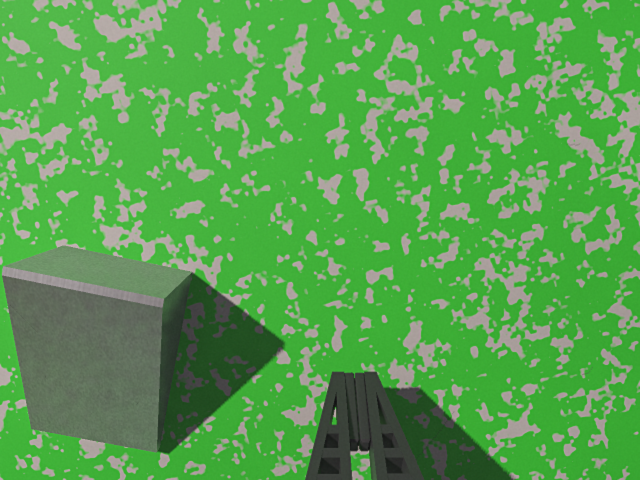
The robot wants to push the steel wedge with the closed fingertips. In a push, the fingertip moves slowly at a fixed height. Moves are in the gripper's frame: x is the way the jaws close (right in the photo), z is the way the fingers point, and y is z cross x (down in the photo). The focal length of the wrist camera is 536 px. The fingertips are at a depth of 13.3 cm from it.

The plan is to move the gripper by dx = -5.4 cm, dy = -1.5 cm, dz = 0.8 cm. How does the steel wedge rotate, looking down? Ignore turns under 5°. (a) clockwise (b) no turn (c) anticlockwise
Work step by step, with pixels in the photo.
The push goes from (353, 377) to (129, 311).
In the photo, it goes mostly left.
The center of mass is at (103, 337). Projected to the push's height, it's at (95, 343).
The push's line passes above the center of mass.
Pushing left, above the center of mass, turns it counterclockwise.
Answer: c
